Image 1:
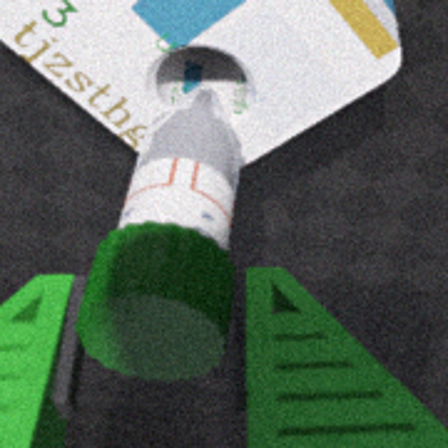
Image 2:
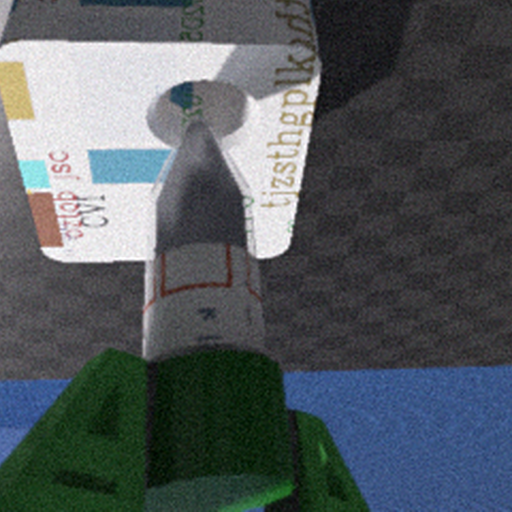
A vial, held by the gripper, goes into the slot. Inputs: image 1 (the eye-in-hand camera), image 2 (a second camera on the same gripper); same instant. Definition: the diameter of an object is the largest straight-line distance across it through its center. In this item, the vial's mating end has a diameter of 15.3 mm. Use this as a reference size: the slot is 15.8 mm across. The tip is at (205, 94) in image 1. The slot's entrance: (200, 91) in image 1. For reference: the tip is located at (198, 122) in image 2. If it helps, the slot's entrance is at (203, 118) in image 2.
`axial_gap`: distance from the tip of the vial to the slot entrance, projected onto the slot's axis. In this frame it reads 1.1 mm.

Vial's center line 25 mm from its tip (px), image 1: (182, 197)
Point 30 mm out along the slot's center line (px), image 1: (185, 218)
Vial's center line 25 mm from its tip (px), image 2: (202, 270)
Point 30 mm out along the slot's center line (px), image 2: (199, 295)
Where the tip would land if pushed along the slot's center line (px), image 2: (198, 117)
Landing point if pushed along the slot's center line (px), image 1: (205, 90)
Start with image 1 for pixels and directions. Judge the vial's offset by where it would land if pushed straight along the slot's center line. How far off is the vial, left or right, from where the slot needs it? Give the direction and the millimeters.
0.7 mm right
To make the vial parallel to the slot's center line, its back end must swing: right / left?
Right
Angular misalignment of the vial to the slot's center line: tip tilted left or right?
Right
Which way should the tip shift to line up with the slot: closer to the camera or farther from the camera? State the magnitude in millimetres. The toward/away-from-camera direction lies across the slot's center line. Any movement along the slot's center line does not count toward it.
0.5 mm farther
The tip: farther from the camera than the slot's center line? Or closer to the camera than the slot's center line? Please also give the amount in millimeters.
0.5 mm closer
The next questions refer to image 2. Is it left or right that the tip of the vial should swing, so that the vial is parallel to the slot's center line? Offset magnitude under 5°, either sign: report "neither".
neither
